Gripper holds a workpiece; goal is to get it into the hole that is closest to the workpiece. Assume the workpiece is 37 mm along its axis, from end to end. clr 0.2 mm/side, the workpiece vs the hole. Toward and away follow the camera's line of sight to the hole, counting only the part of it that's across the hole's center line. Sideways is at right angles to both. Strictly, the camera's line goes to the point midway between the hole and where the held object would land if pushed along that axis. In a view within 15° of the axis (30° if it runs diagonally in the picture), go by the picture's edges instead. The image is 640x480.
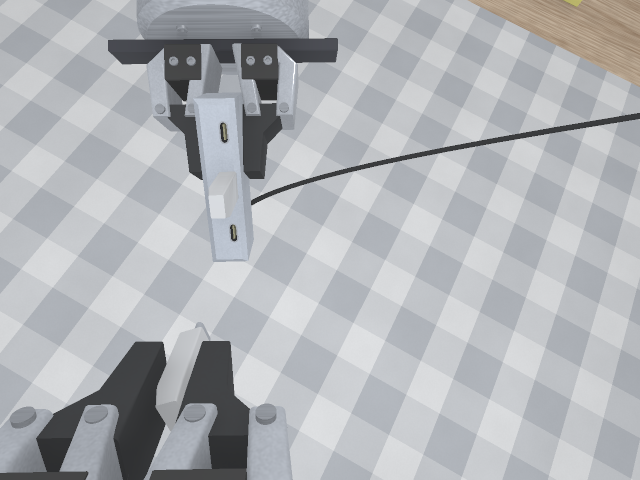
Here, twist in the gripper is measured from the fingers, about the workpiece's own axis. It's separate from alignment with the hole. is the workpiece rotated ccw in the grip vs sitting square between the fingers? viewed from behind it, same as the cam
yes
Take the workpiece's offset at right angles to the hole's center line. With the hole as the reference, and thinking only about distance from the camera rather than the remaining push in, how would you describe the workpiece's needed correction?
Closer to the camera
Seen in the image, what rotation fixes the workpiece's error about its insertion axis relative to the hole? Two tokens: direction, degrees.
clockwise 17
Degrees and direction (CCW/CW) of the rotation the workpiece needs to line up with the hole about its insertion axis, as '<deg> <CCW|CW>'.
17 CW
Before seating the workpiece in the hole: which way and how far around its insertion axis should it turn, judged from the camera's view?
clockwise 17°
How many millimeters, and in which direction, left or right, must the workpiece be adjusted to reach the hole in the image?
2 mm, left
